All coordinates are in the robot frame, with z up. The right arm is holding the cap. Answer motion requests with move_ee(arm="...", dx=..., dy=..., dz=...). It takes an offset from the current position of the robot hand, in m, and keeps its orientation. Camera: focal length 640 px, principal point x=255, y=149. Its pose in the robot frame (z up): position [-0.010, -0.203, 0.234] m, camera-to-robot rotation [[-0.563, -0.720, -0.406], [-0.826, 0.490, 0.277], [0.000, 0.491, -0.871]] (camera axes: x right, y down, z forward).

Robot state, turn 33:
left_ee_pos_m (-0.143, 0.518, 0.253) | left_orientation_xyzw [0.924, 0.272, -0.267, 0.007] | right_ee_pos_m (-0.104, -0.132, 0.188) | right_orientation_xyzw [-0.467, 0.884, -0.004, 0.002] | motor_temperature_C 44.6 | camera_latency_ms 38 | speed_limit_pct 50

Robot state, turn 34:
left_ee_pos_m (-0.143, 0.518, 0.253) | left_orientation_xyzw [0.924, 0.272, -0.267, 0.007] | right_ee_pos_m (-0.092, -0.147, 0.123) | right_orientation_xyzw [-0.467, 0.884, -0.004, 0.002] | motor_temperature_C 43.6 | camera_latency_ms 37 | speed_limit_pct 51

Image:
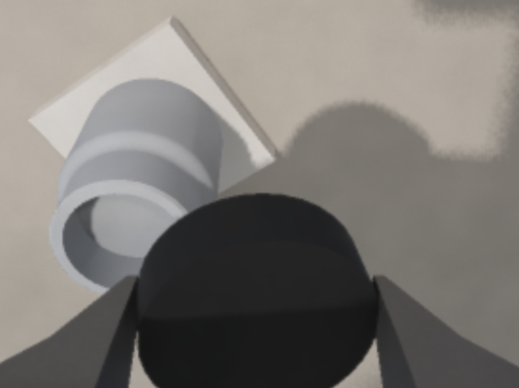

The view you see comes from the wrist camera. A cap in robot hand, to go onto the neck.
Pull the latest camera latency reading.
37 ms
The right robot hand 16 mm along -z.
move_ee(arm="right", dx=0.000, dy=0.000, dz=-0.016)
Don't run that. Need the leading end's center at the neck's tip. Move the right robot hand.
move_ee(arm="right", dx=0.004, dy=0.045, dz=-0.043)
